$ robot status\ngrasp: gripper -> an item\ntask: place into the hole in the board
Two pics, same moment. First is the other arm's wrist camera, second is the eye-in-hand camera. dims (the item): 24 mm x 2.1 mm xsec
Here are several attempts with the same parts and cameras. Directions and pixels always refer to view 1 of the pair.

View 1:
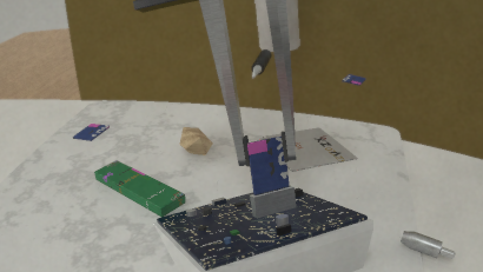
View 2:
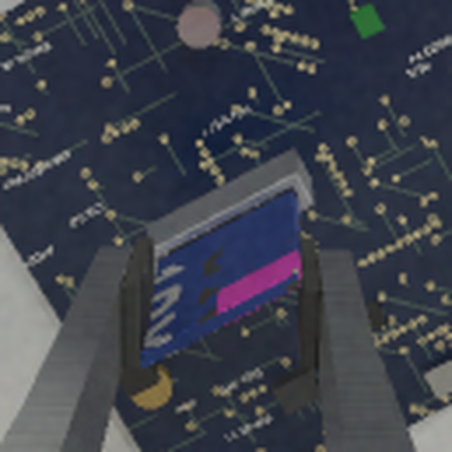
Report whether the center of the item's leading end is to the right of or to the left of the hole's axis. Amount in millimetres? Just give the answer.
0 mm
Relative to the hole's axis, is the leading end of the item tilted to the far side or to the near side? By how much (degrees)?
0.0°
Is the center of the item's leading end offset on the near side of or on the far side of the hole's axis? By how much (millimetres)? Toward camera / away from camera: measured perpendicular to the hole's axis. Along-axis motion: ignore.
0 mm
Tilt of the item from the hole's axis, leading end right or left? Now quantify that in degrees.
0.0°
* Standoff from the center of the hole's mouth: 0 mm

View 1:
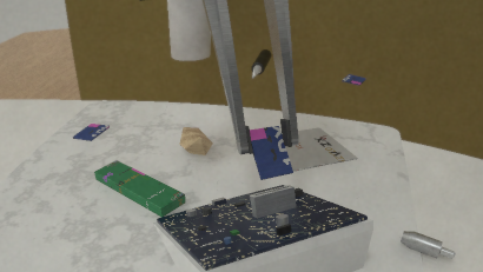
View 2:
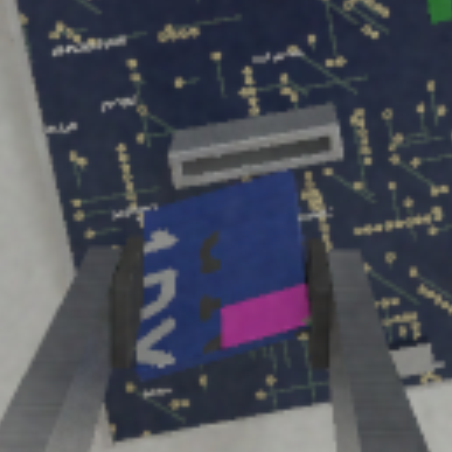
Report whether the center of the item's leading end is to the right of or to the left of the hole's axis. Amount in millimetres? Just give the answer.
4 mm right
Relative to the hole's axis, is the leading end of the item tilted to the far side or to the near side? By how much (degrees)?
19.2° to the near side
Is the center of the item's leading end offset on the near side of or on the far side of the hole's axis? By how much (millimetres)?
5 mm to the far side
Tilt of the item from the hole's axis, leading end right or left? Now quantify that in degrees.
9.2° right
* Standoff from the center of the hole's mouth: 7 mm

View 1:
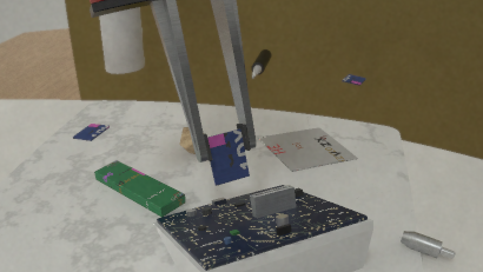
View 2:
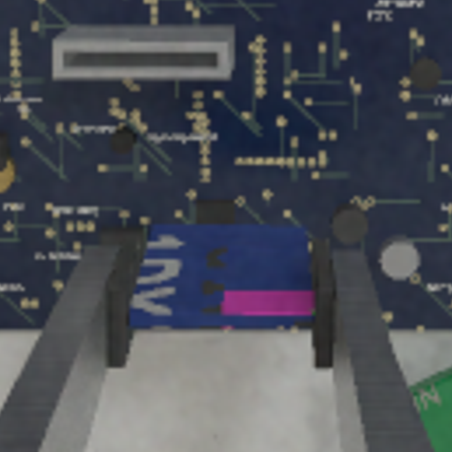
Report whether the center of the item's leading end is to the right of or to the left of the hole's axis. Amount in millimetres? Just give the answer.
24 mm left
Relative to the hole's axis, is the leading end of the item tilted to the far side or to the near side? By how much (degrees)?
1.2° to the far side
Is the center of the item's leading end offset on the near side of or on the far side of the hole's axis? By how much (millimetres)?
18 mm to the far side
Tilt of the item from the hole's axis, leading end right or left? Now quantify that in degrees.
2.5° right
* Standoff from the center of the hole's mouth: 5 mm

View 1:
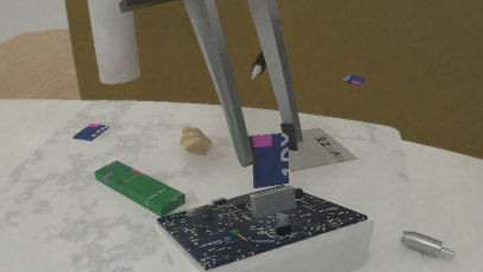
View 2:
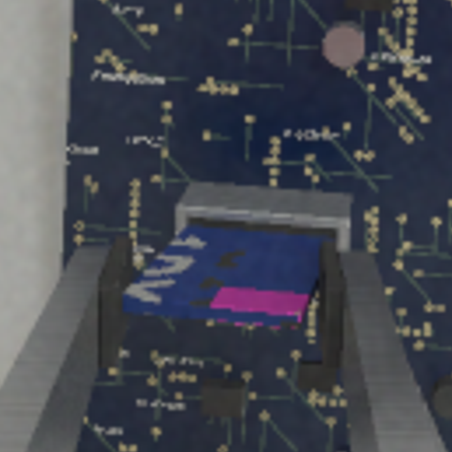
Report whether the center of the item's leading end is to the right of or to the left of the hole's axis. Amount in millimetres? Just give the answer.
0 mm
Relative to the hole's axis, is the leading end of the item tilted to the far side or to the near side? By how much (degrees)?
1.4° to the near side
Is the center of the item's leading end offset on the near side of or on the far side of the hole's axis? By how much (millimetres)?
0 mm
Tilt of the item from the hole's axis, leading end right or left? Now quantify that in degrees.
6.2° left
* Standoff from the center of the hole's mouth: 3 mm

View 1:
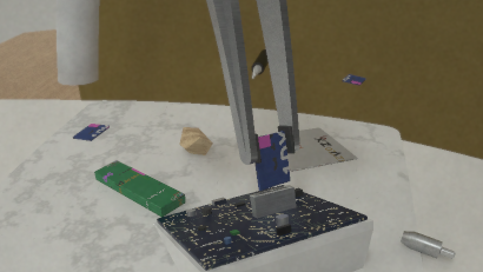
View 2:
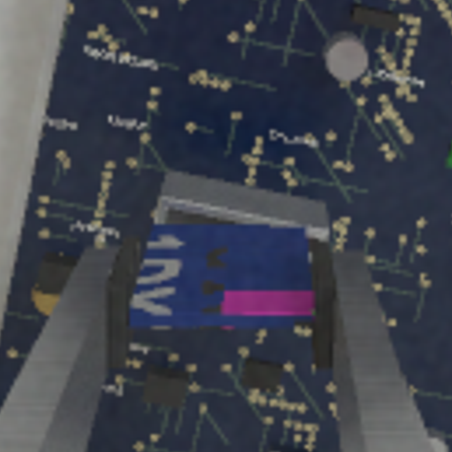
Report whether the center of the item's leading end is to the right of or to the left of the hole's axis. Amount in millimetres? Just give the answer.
2 mm right
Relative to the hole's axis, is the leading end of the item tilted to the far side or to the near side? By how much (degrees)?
0.0°
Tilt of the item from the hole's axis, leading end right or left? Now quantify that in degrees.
0.0°
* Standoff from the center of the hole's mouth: 3 mm

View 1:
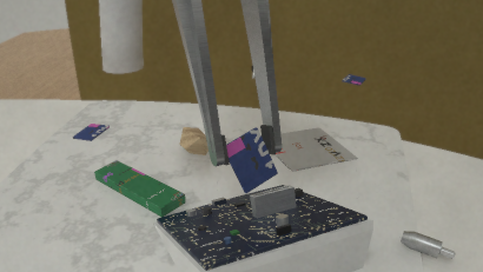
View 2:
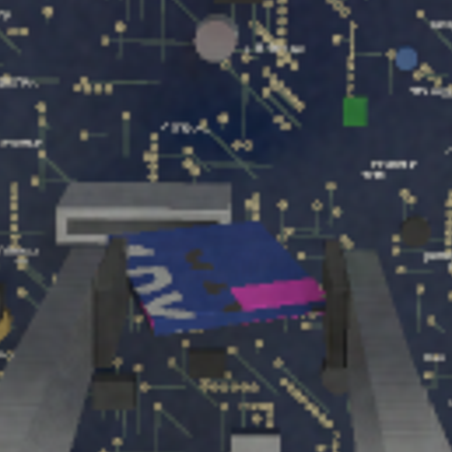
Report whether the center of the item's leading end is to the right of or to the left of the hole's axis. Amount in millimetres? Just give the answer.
6 mm left
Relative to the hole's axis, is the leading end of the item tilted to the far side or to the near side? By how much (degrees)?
9.0° to the far side
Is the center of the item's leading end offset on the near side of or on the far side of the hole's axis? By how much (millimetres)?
5 mm to the near side
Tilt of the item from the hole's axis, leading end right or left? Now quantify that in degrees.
15.9° right
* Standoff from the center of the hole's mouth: 7 mm
